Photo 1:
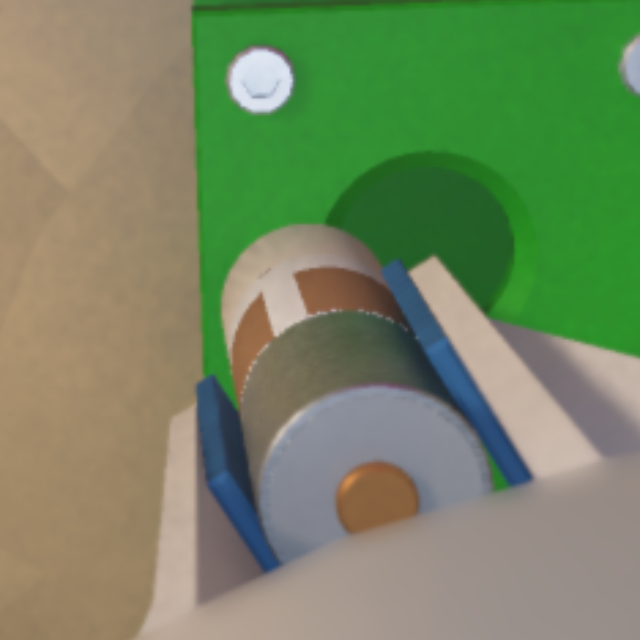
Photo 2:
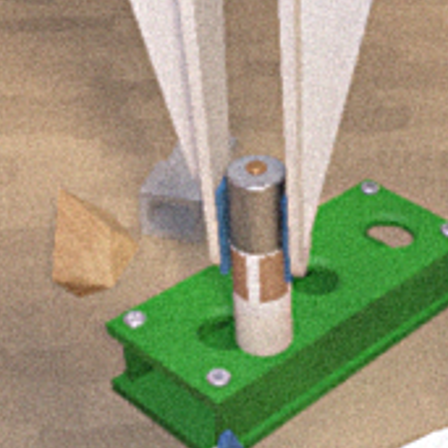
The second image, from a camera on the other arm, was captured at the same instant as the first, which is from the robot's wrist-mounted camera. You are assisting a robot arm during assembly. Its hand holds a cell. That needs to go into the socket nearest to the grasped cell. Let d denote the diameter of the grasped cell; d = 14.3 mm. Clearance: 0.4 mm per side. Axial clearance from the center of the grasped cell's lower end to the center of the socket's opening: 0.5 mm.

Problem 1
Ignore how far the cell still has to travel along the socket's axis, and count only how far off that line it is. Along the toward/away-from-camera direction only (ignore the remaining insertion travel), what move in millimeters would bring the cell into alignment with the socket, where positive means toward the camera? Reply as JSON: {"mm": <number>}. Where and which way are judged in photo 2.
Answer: {"mm": -4.7}
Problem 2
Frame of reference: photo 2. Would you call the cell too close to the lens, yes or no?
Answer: Yes
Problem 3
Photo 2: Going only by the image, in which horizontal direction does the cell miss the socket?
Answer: Rightward
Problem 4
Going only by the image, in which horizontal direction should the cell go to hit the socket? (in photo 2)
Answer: Leftward
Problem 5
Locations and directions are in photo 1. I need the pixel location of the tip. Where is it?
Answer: (305, 306)
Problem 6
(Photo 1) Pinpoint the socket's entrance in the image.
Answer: (427, 259)
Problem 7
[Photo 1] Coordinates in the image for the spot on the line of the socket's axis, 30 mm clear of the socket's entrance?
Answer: (474, 369)
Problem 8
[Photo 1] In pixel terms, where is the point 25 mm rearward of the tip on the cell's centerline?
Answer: (334, 386)
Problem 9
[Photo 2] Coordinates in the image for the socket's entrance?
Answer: (226, 327)
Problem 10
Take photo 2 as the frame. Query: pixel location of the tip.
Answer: (264, 338)
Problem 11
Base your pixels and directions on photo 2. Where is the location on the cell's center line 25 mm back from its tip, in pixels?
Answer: (260, 259)
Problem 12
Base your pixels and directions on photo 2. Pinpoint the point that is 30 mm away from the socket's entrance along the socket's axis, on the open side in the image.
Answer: (226, 231)
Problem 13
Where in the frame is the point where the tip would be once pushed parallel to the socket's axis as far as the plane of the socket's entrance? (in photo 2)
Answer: (264, 339)
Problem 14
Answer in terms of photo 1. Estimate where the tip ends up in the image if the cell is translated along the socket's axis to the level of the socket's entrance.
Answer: (305, 304)
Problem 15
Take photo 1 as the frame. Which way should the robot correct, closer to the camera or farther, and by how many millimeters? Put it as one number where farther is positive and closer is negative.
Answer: -0.7 mm
